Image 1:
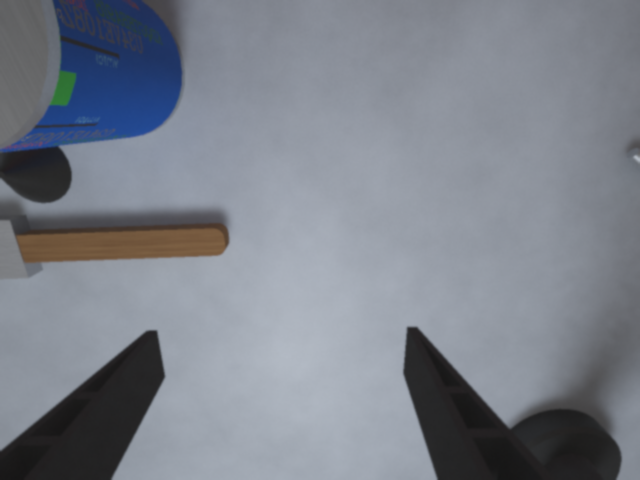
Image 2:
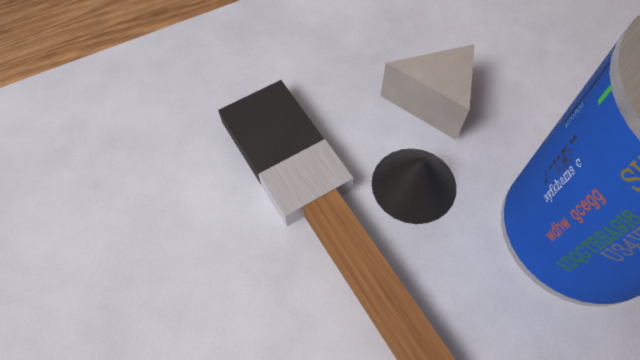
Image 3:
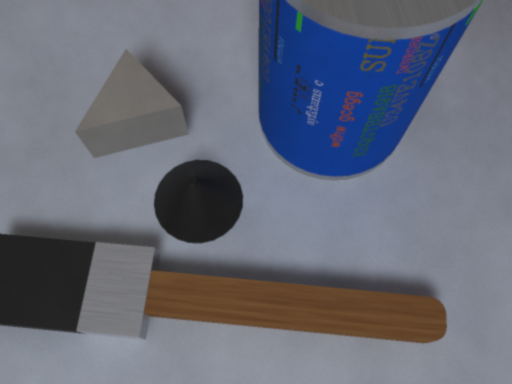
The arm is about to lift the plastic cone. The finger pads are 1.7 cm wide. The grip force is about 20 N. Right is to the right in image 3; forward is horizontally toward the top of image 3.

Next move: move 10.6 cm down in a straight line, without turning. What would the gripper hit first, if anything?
Nothing
